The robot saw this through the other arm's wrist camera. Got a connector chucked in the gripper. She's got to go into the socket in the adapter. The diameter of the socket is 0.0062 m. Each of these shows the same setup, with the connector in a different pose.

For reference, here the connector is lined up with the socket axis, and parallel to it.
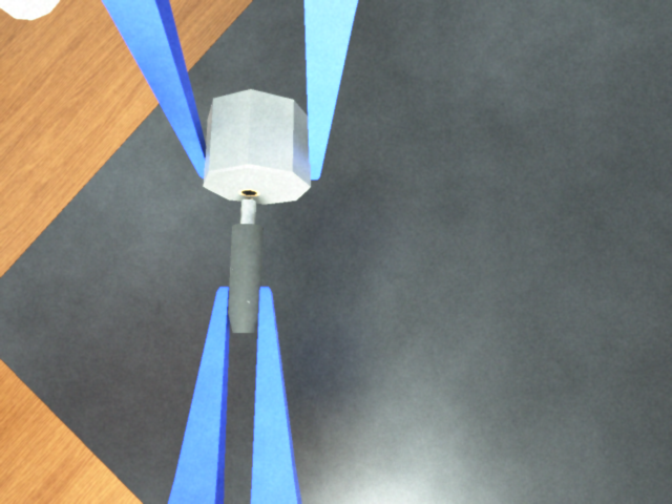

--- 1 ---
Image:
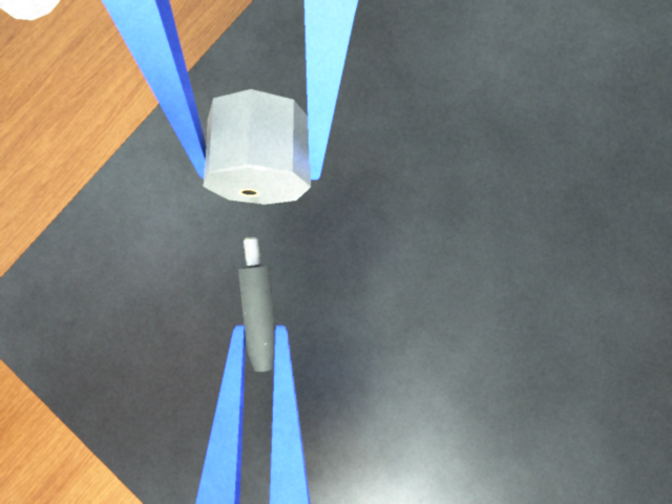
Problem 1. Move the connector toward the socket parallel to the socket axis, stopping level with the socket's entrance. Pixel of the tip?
(252, 192)

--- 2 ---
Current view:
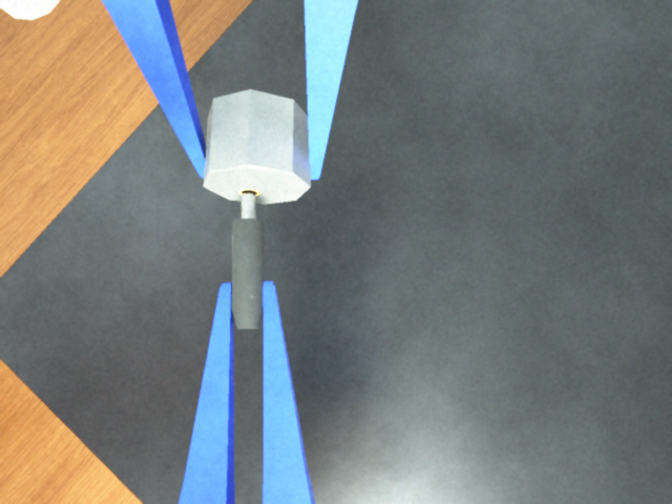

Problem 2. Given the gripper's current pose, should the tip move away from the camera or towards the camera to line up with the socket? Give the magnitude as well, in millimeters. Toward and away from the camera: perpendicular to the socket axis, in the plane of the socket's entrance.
2 mm away

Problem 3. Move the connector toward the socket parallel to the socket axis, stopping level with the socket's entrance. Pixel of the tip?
(248, 191)

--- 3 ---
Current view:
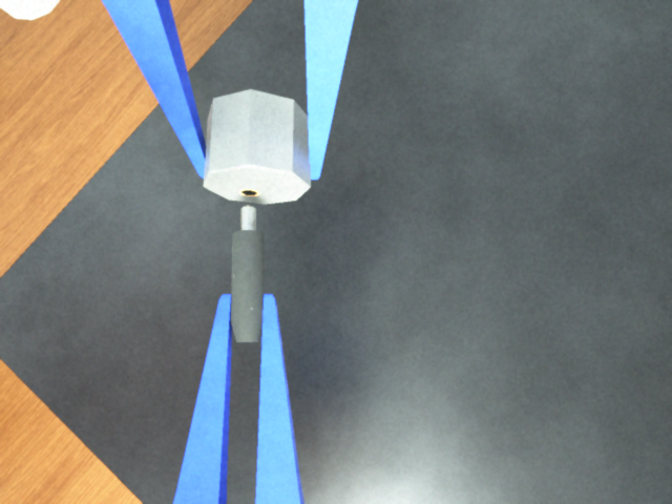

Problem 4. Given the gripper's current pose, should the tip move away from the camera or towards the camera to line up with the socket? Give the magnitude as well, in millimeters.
0 mm

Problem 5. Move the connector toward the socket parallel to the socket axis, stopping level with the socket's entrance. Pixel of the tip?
(249, 192)

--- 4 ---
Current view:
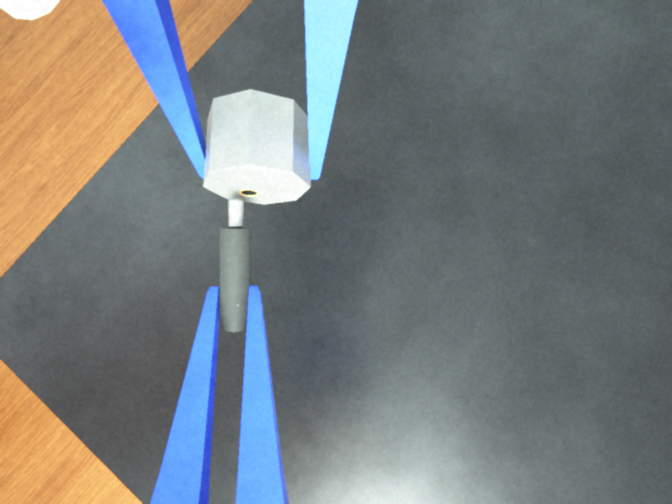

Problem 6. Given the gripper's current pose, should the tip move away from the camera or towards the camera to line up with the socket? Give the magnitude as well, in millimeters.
2 mm away

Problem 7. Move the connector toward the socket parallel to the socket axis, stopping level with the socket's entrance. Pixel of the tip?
(236, 189)

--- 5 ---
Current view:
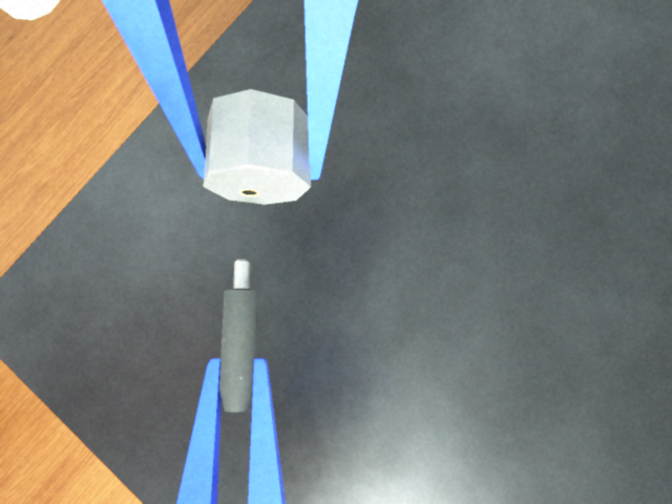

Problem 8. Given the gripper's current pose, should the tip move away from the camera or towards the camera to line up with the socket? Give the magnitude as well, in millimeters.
7 mm away

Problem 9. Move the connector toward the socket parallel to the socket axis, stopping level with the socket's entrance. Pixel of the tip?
(245, 186)
